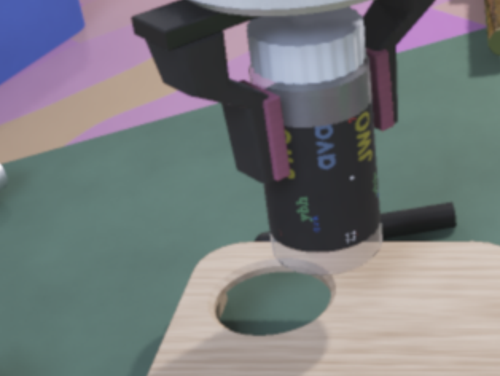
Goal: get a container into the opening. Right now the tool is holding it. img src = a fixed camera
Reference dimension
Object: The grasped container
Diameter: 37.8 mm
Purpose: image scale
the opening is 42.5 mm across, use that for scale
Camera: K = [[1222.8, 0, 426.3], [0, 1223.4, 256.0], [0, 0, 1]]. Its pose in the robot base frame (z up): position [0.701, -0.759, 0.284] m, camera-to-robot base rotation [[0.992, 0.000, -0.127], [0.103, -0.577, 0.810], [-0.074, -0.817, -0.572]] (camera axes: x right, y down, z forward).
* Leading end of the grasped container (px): [327, 248]
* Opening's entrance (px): [272, 295]
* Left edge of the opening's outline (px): [213, 305]
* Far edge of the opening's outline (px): [267, 262]
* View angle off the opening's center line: 54 deg
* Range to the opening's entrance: 44.4 cm
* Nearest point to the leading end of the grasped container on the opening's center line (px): [262, 241]
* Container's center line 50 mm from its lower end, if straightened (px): [309, 120]
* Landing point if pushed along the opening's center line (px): [335, 302]
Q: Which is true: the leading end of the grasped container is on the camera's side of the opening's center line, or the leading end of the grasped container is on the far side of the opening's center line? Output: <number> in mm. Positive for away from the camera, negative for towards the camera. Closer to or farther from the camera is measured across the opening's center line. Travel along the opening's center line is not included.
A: -10.7
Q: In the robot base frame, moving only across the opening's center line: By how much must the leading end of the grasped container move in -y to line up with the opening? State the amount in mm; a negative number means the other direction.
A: -4.2
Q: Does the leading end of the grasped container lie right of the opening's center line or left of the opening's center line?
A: Right
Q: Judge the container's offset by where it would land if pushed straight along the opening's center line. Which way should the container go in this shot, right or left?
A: It should go left.
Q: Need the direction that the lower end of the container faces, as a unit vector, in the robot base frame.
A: [-0.03, -0.03, -1.00]
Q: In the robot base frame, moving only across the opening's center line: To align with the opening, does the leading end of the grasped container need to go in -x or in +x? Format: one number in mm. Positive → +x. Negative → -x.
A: -24.0
